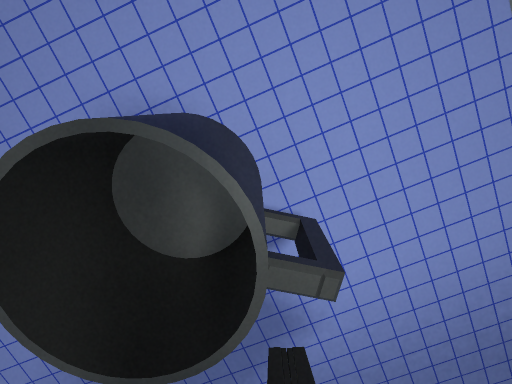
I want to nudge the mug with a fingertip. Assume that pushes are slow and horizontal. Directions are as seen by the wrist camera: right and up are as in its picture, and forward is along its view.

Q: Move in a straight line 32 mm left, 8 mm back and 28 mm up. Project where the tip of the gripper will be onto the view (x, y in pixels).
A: (193, 288)

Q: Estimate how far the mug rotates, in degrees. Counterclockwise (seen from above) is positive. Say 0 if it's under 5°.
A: 0

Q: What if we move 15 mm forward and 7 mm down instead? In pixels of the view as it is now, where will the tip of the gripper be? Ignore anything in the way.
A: (282, 354)
